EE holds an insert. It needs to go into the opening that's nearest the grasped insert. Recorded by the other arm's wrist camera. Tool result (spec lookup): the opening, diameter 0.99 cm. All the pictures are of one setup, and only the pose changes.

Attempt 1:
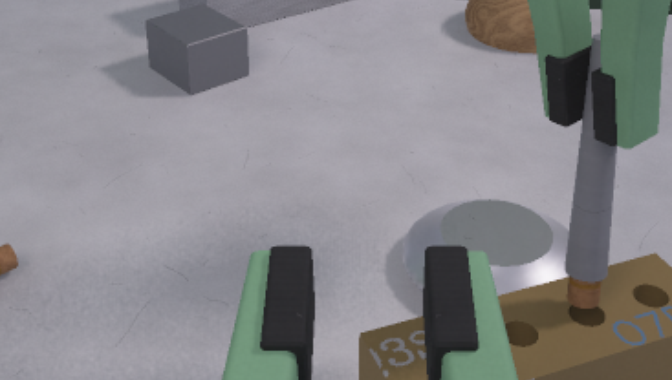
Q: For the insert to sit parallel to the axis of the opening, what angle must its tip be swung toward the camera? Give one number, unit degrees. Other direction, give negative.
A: -8
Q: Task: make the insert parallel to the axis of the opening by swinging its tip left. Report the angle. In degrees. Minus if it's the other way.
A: 2
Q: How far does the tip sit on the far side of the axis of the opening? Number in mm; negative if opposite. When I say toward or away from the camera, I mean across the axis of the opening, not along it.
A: 1.5
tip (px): (582, 300)
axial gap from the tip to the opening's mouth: 3.0 mm

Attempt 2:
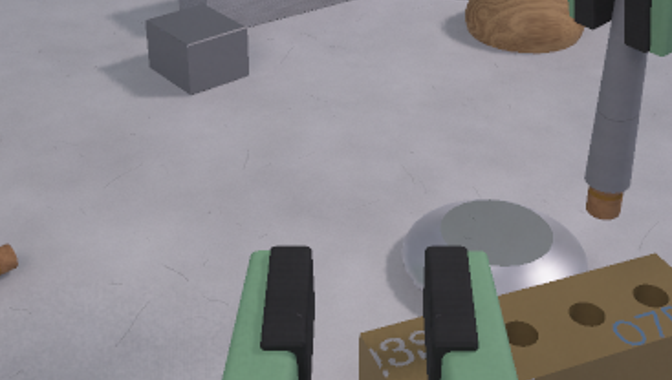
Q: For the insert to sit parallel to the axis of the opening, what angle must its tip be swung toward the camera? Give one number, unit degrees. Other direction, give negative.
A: 0
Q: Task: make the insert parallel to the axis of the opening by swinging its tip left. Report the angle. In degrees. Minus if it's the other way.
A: 0
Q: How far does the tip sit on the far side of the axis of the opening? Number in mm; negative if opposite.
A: 0.0
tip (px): (602, 210)
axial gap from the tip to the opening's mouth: 34.1 mm

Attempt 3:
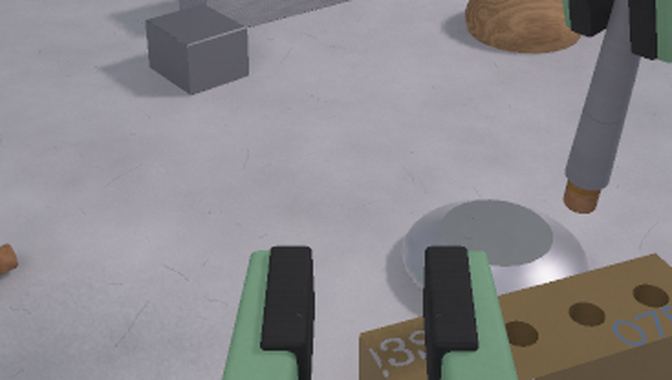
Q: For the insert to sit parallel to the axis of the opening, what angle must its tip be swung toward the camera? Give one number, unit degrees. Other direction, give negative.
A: 5
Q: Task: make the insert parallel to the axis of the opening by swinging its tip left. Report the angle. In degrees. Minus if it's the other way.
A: -6
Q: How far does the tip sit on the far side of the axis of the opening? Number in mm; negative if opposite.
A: 1.3
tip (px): (579, 203)
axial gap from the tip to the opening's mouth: 34.2 mm

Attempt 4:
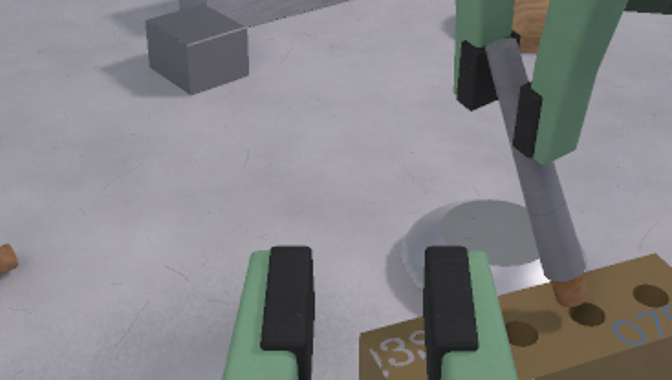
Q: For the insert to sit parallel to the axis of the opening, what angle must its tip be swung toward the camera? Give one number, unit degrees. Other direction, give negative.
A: -2
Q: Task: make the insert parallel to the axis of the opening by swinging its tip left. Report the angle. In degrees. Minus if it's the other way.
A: 20
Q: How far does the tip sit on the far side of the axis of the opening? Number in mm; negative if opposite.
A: -2.6
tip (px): (572, 297)
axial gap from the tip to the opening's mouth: 6.6 mm

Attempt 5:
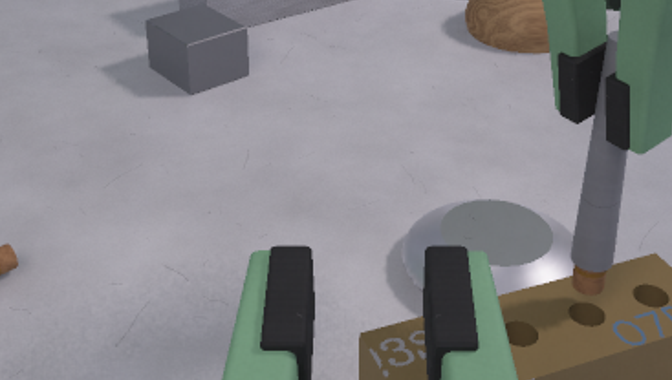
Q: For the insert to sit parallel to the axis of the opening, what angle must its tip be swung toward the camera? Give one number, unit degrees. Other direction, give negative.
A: 0
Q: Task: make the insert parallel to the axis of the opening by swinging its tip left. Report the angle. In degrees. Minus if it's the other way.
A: 0
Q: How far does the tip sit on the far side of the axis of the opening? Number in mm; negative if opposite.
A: 4.3
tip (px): (587, 285)
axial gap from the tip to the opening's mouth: 6.3 mm

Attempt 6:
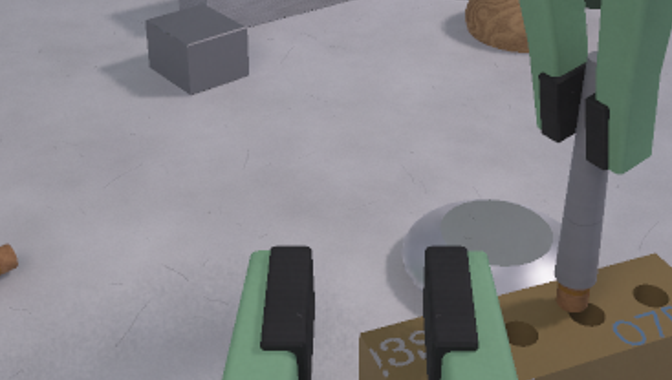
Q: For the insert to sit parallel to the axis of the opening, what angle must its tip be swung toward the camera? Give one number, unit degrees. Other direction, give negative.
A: 0
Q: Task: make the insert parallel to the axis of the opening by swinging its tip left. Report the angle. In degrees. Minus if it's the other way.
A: 0
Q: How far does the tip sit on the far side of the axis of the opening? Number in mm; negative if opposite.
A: 2.1
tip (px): (571, 302)
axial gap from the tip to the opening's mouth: 1.1 mm

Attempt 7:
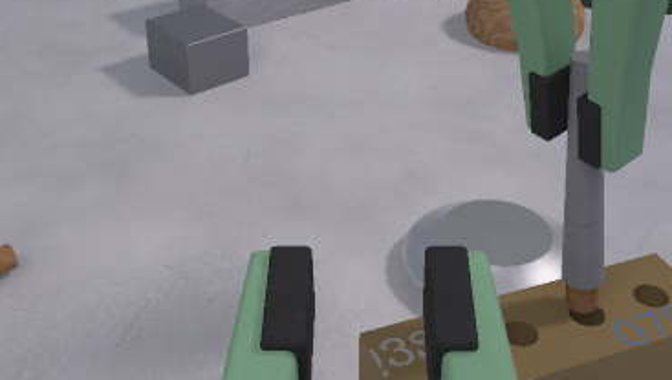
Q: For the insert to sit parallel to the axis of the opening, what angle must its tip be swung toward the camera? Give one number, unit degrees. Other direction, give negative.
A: 0
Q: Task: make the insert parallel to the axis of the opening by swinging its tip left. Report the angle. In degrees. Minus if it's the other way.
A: 6
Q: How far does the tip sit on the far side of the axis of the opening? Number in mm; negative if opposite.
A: 3.2
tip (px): (581, 303)
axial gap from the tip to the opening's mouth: 0.5 mm
